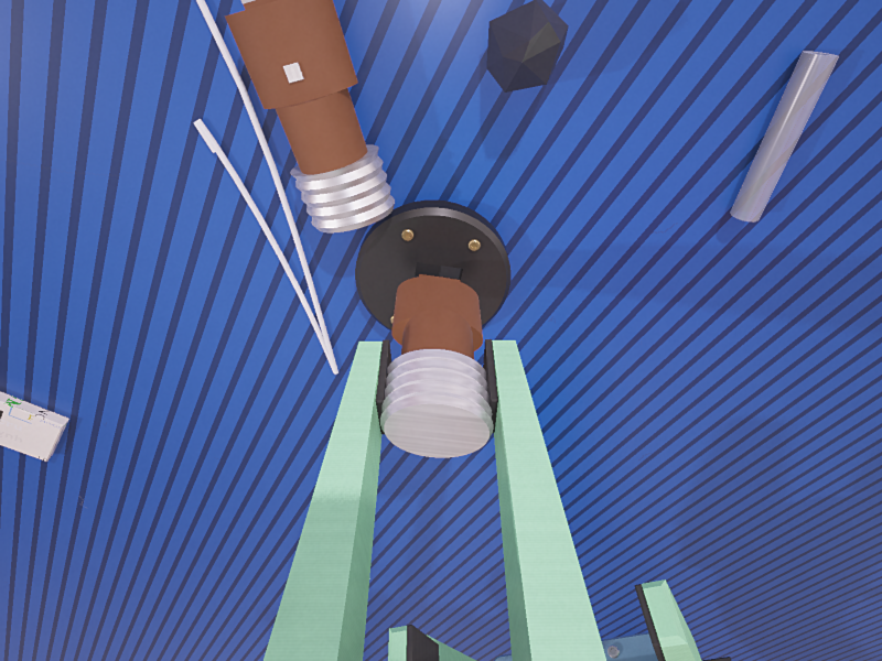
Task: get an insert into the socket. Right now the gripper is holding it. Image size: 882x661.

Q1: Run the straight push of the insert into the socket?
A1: Yes. It's lined up and straight, so guide it straight in.
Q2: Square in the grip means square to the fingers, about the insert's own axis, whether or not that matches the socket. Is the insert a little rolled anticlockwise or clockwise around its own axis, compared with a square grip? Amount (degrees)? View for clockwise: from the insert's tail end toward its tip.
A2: 10° clockwise
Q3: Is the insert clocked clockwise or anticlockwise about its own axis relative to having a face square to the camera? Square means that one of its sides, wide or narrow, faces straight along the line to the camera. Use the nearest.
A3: clockwise
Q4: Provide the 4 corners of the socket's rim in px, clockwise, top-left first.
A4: (416, 262), (463, 268), (458, 291), (413, 285)
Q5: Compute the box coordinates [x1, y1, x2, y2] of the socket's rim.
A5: [413, 262, 463, 291]
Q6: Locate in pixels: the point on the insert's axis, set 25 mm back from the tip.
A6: (437, 324)
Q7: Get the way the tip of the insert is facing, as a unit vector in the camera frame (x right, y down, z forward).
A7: [0.00, -0.60, 0.80]
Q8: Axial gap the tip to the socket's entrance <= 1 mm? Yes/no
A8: no
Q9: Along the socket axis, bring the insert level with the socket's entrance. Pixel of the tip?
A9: (438, 278)
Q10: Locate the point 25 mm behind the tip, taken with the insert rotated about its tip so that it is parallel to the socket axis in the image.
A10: (437, 324)
